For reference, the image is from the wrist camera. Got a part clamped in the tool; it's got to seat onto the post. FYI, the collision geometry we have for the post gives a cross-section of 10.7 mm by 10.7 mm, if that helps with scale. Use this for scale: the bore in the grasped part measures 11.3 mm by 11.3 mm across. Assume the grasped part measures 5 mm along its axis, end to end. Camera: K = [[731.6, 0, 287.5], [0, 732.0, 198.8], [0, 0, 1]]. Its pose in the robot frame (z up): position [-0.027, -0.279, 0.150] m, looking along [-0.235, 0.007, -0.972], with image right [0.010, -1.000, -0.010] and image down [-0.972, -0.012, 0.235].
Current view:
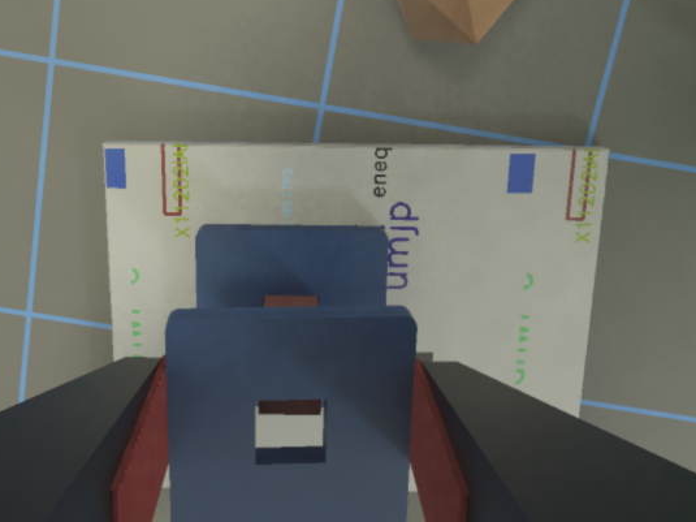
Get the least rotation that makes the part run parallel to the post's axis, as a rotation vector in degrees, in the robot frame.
[-4, 0, 0]
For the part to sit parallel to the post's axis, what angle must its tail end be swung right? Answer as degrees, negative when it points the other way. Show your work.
Leading end at [289, 416]
10 mm back along its center line: [293, 450]
If it were straight, that would be at [288, 450]
The difference has a component of 4.8 px right
At about 6.56 px/mm, that's 4.8 / 6.56 = 0.7 mm
Its tail end leans asin(0.7 / 10) = 4° that way, so its leading end points left
So: -4
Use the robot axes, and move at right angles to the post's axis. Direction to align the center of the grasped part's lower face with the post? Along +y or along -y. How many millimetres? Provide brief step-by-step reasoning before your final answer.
Move right ≈ 0.0 mm, along [0.00, -1.00, 0.00]
Move farther from the camera ≈ -3.4 mm, along [-1.00, 0.00, 0.00]
y: 0.0 × -1.0 + -3.4 × 0.0 = 0.0 mm
So: 0.0 mm
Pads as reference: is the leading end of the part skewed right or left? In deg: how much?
4 degrees left
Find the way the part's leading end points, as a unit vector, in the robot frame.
[0.00, 0.07, -1.00]
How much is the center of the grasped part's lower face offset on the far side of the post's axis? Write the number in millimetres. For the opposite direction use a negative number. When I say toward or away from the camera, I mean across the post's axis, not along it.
3.4
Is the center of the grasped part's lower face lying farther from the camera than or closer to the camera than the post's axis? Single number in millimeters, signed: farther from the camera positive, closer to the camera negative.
3.4
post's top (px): [289, 386]
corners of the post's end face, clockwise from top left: [258, 356], [322, 357], [320, 415], [258, 414]
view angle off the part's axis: 30 degrees
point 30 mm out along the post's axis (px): [288, 498]
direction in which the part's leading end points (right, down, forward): [-0.06, -0.24, 0.97]
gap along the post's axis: 3.7 mm
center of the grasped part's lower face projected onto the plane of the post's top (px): [289, 404]
